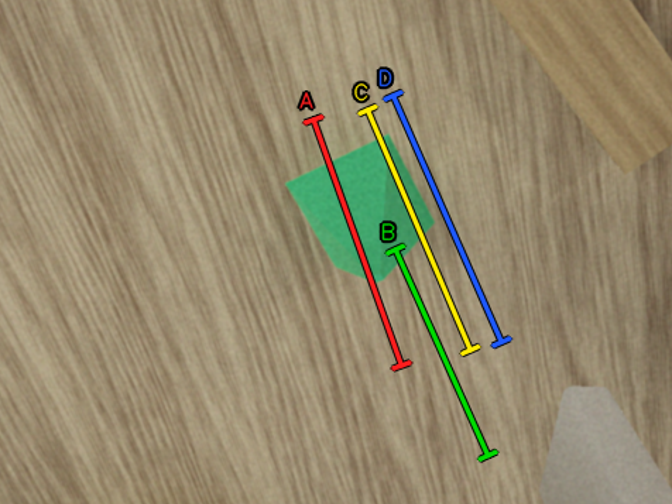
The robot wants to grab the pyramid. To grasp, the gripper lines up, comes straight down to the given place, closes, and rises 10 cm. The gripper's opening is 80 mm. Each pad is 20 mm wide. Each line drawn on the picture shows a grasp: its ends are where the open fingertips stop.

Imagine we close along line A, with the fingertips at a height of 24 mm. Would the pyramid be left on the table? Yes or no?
No
